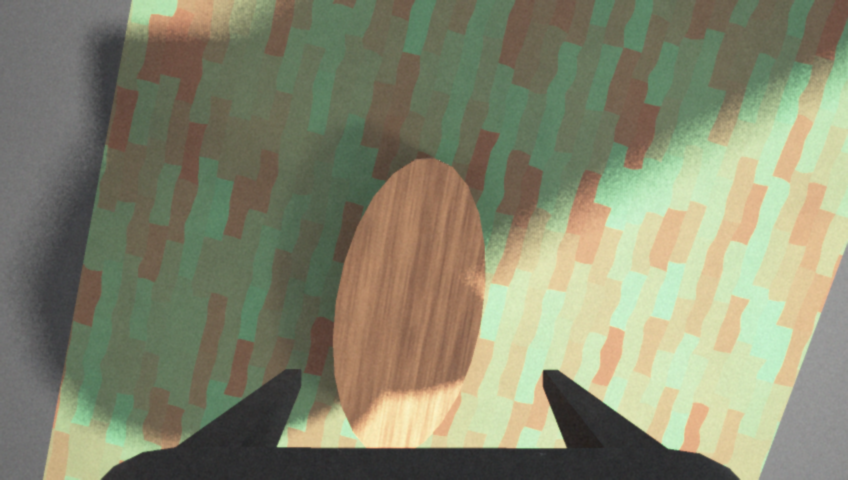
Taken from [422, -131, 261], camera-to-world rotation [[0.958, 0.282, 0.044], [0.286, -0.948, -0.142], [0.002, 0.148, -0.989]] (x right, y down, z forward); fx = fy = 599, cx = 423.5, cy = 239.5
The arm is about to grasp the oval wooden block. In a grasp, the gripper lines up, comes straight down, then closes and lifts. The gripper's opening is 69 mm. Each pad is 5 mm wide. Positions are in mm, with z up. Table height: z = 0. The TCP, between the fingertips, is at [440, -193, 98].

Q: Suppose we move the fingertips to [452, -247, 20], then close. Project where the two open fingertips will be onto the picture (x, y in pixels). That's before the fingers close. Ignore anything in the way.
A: [331, 432] and [492, 433]

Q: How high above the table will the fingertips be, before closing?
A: 20 mm

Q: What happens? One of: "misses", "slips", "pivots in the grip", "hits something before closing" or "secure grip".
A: slips

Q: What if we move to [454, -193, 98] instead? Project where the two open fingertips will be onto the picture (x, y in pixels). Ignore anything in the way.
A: [347, 389] and [588, 390]

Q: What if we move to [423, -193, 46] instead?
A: [284, 311] and [471, 312]

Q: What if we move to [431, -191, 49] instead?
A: [305, 316] and [493, 316]

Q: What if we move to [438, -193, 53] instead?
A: [321, 328] and [512, 329]

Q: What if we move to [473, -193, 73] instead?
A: [413, 375] and [622, 376]

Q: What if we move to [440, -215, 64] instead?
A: [304, 399] and [502, 400]

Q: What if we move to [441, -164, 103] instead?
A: [329, 287] and [584, 288]
